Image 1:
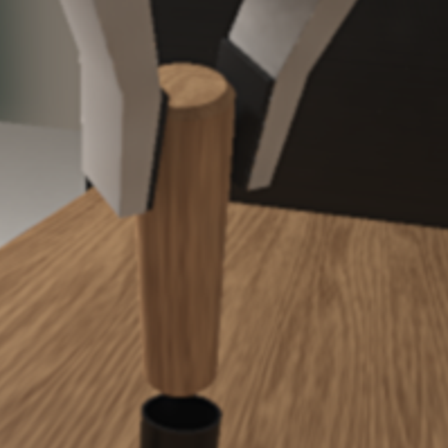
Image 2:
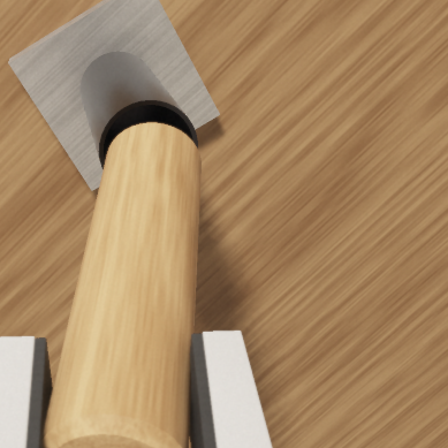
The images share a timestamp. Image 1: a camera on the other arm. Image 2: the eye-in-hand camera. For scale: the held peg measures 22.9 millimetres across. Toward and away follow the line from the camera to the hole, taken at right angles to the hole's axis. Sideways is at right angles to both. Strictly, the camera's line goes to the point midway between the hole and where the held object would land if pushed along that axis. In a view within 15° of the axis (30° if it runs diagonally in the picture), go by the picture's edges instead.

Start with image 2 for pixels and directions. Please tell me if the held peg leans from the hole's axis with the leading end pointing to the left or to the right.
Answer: Right

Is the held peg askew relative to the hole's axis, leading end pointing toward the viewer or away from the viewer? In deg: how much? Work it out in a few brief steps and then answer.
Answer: Leading end at (154, 160)
50 mm back along its center line: (134, 301)
If it were straight, that would be at (197, 244)
The difference has a component of 29.9 px away from the viewer
At about 4.76 px/mm, that's 29.9 / 4.76 = 6.3 mm
Its rear end leans asin(6.3 / 50) = 7° that way, so its leading end points toward the viewer
Answer: 7° toward

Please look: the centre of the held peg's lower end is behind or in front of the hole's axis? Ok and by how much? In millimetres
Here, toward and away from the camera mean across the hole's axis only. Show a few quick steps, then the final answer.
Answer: Image 2: leading end at (154, 160), hole at (148, 149)
Image 1: leading end at (180, 372), hole at (181, 411)
Let g be the gap along the axis, d the offset away from image 2's camera, and s the offset to the right in image 2
s ≈ 0.0 mm
In image 2 it looks 2.8 mm out along the axis: 0.33 g + 0.94 d = 2.8
In image 1 it looks 11.8 mm out along the axis: 0.87 g - 0.25 d + 0.43 s = 11.8
Solving: g = 13.1 mm, d = -1.6 mm
Answer: 1.6 mm in front

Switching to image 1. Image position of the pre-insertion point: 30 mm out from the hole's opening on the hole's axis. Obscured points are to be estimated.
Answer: (188, 323)

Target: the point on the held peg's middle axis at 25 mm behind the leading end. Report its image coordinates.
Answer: (180, 311)

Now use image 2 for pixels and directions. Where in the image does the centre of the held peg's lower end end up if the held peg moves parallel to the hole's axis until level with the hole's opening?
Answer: (146, 144)

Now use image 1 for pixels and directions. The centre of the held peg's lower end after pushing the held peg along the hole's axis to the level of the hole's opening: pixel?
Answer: (177, 410)

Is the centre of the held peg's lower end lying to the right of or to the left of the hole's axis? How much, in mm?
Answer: 1.4 mm left
